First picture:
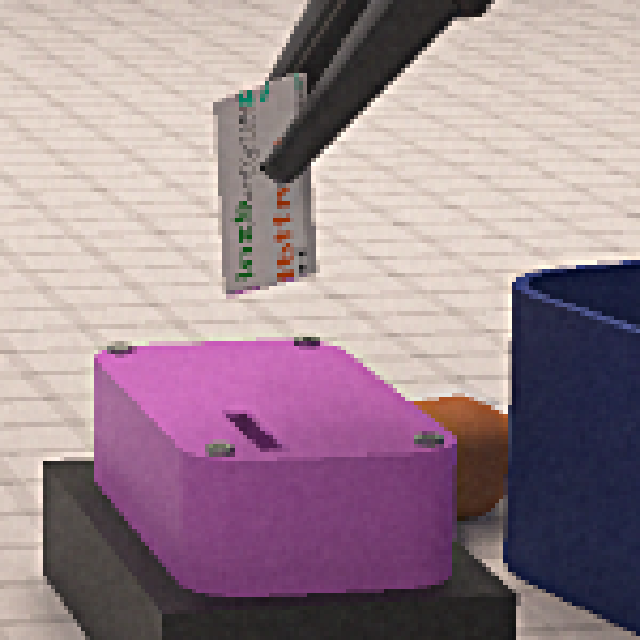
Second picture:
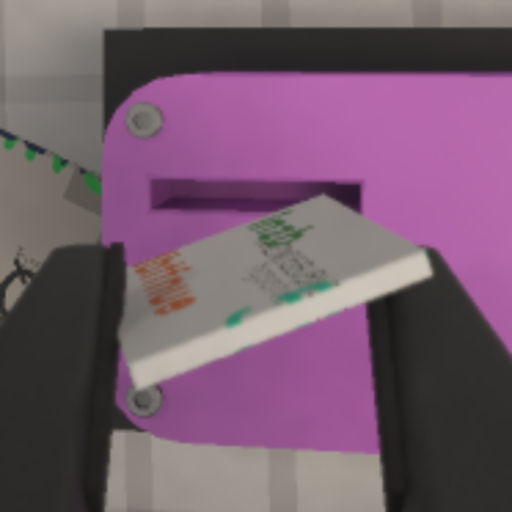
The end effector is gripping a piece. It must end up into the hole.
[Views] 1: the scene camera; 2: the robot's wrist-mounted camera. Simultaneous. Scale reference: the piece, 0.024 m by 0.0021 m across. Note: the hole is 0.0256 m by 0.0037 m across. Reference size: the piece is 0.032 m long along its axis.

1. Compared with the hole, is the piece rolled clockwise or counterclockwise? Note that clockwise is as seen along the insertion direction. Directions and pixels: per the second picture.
counterclockwise

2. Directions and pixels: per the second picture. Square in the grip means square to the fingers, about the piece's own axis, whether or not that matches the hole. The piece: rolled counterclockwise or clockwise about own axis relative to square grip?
counterclockwise

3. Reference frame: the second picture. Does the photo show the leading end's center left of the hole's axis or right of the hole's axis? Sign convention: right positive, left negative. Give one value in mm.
0.0

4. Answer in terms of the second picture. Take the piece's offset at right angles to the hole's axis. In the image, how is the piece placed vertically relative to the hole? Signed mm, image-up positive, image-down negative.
-2.0 mm

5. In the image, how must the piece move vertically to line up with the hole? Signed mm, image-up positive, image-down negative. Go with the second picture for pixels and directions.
+2.0 mm

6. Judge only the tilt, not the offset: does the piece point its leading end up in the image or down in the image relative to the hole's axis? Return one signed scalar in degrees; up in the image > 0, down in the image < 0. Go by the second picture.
1.0

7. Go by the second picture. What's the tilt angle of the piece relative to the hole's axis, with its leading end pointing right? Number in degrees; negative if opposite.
-19.7

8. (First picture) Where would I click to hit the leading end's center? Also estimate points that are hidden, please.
(269, 285)

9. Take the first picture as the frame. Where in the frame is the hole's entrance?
(255, 430)

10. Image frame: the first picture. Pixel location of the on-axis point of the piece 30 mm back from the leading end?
(259, 99)

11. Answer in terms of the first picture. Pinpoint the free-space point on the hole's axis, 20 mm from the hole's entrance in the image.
(257, 308)

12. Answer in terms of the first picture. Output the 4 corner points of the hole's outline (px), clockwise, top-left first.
(224, 412), (246, 411), (287, 449), (264, 450)

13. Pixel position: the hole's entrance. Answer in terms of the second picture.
(253, 196)

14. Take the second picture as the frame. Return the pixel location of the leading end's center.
(216, 244)

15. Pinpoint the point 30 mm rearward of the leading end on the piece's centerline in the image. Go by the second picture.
(278, 313)

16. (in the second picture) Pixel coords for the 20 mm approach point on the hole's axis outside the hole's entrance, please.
(223, 219)

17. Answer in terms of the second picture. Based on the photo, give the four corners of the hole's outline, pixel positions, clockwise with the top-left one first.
(149, 179), (360, 183), (359, 214), (149, 209)

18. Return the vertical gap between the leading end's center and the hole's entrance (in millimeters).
23.7 mm

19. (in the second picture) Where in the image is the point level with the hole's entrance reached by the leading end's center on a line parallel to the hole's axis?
(253, 213)

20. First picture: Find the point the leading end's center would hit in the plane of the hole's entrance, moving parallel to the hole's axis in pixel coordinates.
(267, 430)

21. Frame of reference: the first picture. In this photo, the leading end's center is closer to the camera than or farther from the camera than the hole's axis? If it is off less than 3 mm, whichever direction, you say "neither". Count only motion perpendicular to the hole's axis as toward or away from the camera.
neither
